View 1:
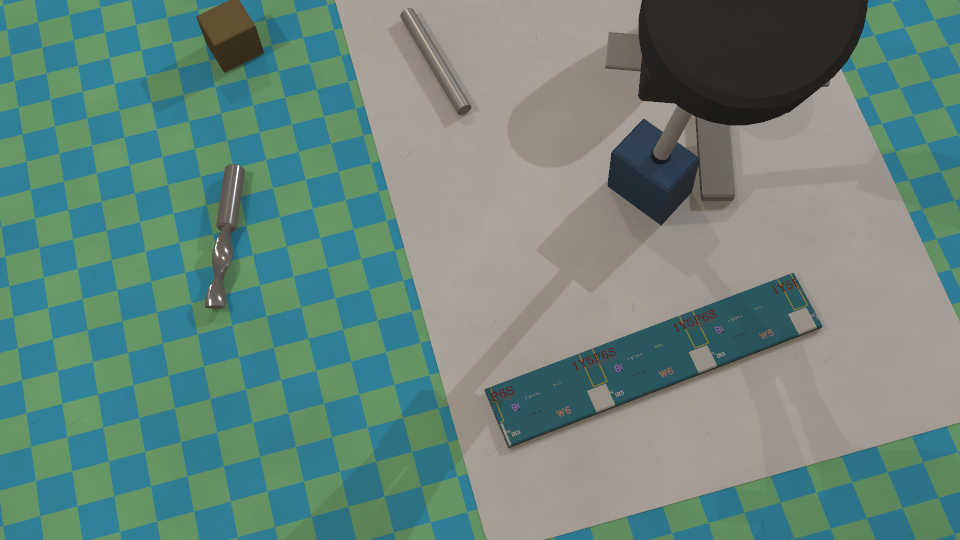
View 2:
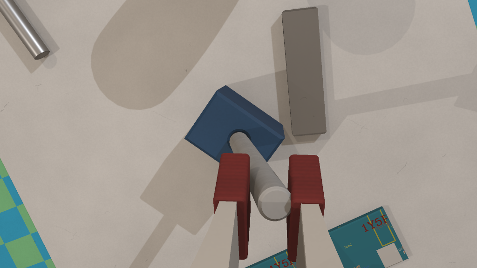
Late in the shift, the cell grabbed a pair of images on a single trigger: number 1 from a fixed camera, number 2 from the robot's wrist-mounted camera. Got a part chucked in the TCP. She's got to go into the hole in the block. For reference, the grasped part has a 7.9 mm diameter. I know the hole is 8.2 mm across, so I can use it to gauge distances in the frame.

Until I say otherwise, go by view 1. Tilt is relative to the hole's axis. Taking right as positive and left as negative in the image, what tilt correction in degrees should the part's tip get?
10°
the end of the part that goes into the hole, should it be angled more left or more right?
right
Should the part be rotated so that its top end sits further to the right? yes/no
no
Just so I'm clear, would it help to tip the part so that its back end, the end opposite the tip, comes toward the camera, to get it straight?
Yes
